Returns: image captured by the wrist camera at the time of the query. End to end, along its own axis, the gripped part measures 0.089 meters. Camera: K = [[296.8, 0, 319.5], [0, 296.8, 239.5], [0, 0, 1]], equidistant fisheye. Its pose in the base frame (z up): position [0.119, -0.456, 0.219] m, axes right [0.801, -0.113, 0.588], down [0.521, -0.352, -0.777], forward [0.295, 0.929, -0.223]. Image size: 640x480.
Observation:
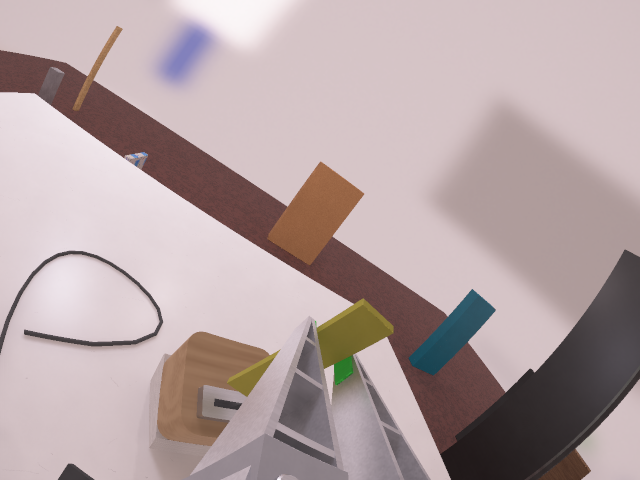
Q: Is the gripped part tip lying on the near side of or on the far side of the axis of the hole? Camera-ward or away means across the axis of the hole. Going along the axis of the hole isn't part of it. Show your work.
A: Tip at (240, 389), hole at (228, 404)
Gap along the axis ≈ 15.1 mm
Pushed straight in, it lands at (227, 395)
Its miss has a component of 3.3 px to the far side
Scale that way ≈ 1.52 px/mm
Offset = 3.3 / 1.52 = 2.2 mm
Answer: far side
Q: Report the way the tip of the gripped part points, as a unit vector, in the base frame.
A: [-0.12, 0.29, -0.95]
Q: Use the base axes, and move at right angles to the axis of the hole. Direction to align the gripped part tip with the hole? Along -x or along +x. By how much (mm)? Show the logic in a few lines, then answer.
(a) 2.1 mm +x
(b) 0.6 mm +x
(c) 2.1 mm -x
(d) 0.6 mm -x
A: Move toward the bottom of the picture ≈ 5.2 mm, along [0.70, -0.66, -0.29]
Move to the far side ≈ -2.2 mm, along [0.71, 0.68, 0.16]
x: 5.2 × 0.7 + -2.2 × 0.71 = 2.1 mm
Answer: a
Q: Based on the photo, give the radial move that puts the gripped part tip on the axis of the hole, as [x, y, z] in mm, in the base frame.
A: [2.1, -4.9, -1.9]
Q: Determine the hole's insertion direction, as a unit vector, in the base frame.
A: [-0.09, 0.32, -0.94]
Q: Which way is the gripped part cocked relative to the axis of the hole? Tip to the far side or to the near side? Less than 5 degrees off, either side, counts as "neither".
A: neither
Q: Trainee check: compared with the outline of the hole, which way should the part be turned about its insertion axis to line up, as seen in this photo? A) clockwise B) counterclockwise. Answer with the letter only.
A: B
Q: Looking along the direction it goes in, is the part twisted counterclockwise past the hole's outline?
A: No.
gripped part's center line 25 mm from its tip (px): (267, 376)
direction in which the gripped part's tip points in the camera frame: [-0.68, 0.58, 0.45]
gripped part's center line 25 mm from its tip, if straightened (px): (266, 377)
